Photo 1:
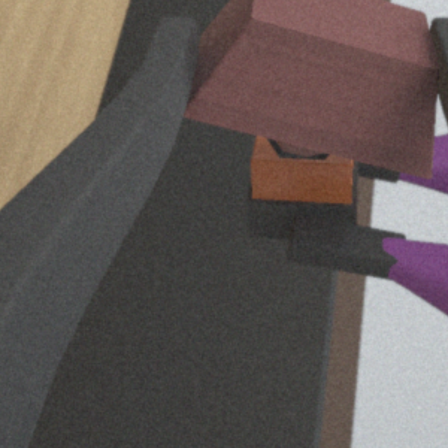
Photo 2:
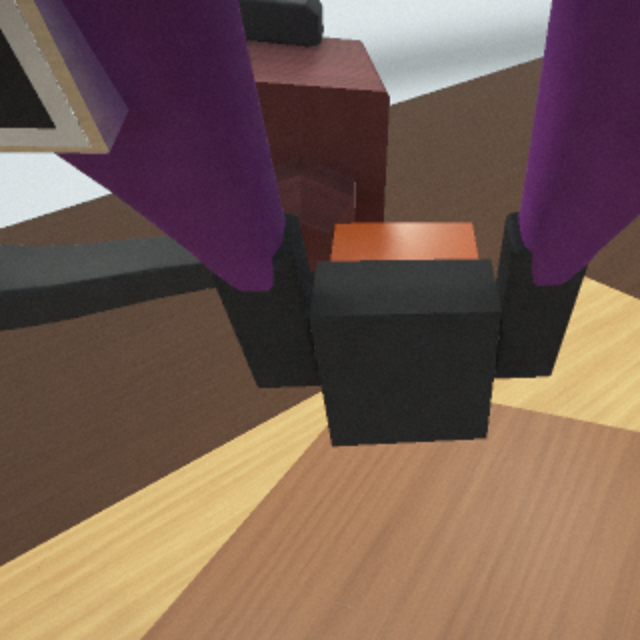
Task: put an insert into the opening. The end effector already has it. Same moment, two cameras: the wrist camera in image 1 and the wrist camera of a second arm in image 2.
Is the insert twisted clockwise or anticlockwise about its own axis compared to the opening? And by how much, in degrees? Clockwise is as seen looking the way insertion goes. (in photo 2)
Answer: anticlockwise, 4°
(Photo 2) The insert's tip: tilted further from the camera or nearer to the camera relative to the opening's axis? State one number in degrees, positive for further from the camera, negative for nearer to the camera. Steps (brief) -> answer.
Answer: Tip at [303, 241]
30 mm back along its center line: [310, 128]
If it were straight, that would be at [318, 165]
The difference has a component of 38.9 px nearer to the camera
At about 4.23 px/mm, that's 38.9 / 4.23 = 9.2 mm
Its tail end leans asin(9.2 / 30) = 18° that way, so its tip points further from the camera
So: +18
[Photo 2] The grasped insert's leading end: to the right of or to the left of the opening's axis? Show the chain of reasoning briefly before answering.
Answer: Tip at [303, 241], opening at [406, 281]
Gap along the axis ≈ 13.4 mm
Pushed straight in, it lands at [294, 286]
Its miss has a component of 110.8 px to the left
Scale that way ≈ 5.93 px/mm
Offset = 110.8 / 5.93 = 18.7 mm
So: left
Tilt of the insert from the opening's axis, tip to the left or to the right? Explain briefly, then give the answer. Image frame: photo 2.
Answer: Tip at [303, 241]
30 mm back along its center line: [310, 128]
If it were straight, that would be at [318, 165]
The difference has a component of 8.2 px to the left
At about 4.77 px/mm, that's 8.2 / 4.77 = 1.7 mm
Its tail end leans asin(1.7 / 30) = 3° that way, so its tip points to the right
So: right
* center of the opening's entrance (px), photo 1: [305, 134]
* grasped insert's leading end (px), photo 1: [295, 139]
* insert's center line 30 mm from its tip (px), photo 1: [338, 31]
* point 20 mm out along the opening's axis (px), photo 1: [304, 68]
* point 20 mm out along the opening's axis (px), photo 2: [404, 219]
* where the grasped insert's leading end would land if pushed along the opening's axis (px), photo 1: [295, 185]
